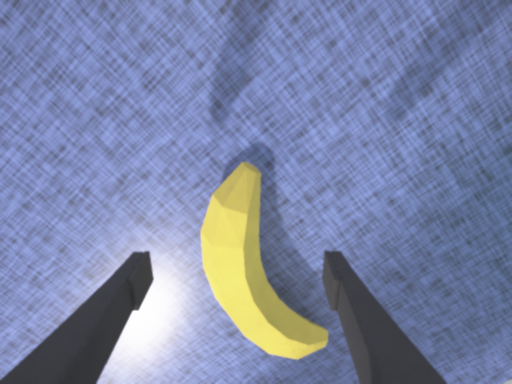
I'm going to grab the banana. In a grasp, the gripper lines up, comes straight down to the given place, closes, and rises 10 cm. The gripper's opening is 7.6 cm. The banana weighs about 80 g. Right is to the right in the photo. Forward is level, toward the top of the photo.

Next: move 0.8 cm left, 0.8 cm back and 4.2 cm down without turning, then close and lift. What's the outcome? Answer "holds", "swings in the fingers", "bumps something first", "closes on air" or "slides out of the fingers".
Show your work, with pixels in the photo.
Open fingertips: (163, 234) and (294, 233)
Their height above the table: 1.0 cm
Way in: clear.
The fingers overlap it by 1.9 cm from their tips.
Width at the pads: 3.2 cm
Once gripped, the pads press on it head-on.
Weight: about 80 g
Center of mass: (253, 284), 3.6 cm horizontally from the middle of where it's gripped
The pads can hold that.
Answer: holds

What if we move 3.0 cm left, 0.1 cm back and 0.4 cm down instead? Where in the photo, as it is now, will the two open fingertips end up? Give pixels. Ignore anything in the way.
(91, 260) and (256, 260)

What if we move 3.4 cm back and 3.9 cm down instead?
(179, 274) and (306, 274)

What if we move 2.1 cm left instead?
(105, 265) and (275, 264)

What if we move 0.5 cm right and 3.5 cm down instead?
(181, 227) and (319, 227)

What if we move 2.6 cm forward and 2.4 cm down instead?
(160, 192) and (317, 191)

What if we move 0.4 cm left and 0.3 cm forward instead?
(142, 259) and (314, 259)
